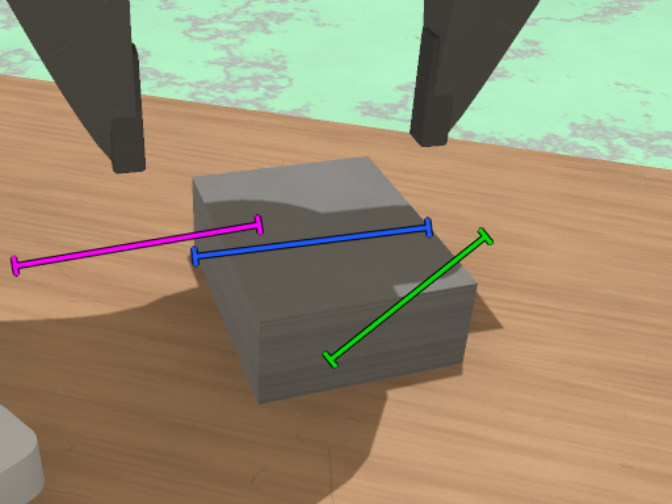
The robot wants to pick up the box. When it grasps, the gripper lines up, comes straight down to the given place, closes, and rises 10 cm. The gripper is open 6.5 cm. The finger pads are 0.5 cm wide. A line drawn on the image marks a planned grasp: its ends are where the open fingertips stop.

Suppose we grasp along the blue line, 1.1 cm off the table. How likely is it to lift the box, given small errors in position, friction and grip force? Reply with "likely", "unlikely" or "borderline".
likely
